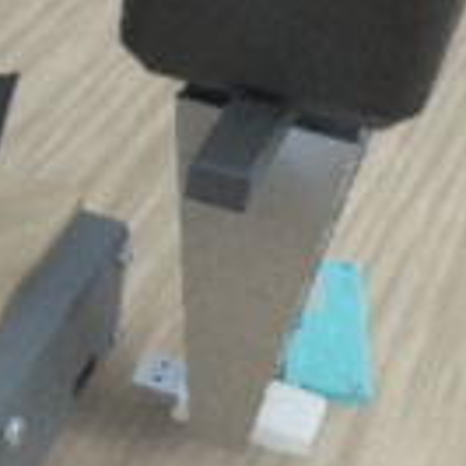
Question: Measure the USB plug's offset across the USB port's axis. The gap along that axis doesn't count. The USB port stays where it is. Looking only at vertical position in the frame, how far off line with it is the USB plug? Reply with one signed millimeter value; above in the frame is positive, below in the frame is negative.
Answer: +4 mm
